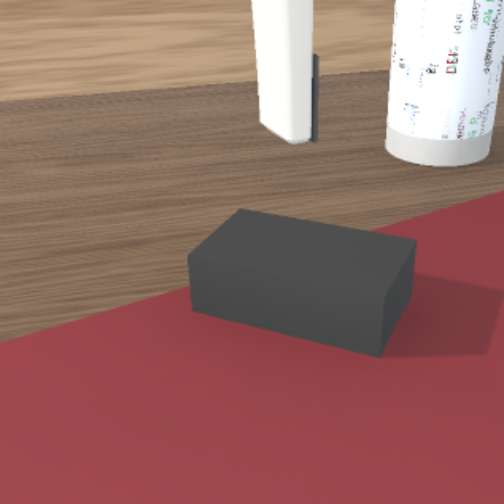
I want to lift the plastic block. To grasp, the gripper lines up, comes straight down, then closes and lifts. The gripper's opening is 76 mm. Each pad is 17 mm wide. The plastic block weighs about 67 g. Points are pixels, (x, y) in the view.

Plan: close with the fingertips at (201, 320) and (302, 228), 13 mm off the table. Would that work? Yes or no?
Yes
